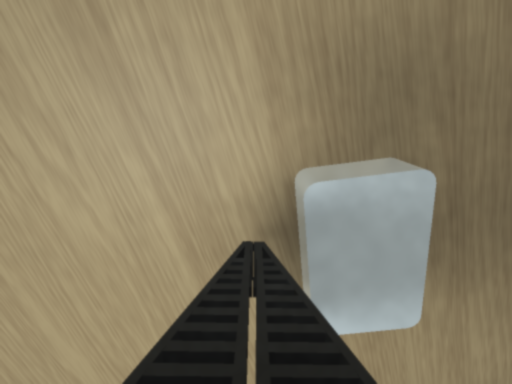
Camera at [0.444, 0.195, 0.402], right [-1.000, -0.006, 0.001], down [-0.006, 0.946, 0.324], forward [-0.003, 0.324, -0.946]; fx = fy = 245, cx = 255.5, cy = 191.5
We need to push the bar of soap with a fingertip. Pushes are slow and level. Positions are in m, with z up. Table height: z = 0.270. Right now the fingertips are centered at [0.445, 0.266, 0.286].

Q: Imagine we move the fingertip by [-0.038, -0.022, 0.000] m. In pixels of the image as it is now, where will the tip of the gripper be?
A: [326, 208]

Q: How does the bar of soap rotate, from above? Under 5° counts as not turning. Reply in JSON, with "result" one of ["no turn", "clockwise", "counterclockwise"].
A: {"result": "clockwise"}
